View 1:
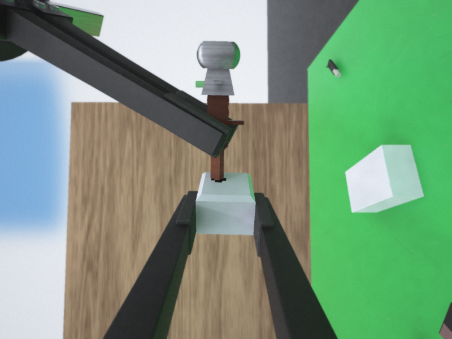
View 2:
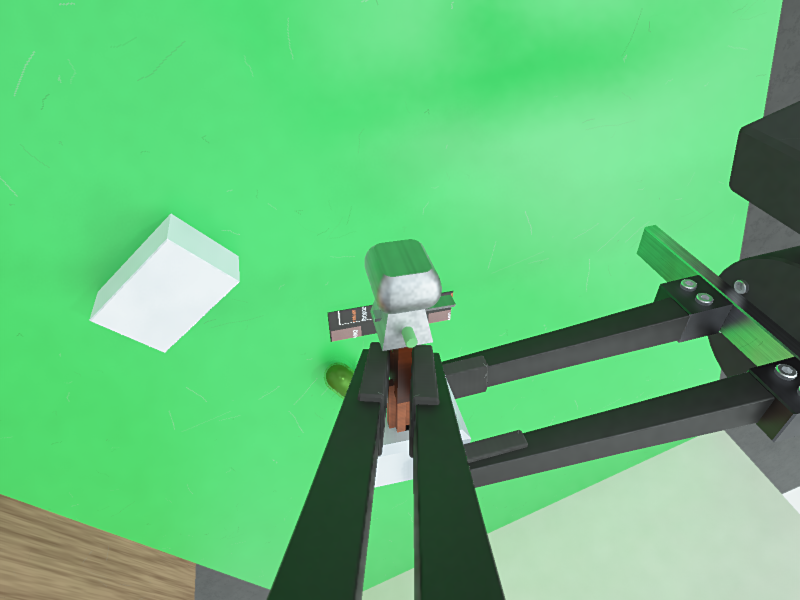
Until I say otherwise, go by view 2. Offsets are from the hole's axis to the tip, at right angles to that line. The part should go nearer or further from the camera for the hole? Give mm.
Further, 1.1 mm.
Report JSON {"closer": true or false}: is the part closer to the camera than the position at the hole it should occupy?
{"closer": true}
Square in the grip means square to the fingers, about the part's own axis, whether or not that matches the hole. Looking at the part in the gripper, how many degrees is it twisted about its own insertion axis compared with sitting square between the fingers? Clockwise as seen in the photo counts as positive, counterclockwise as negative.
-17°
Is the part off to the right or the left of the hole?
It's off to the left.
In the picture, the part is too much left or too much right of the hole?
Too much left
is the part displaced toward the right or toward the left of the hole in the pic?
toward the left
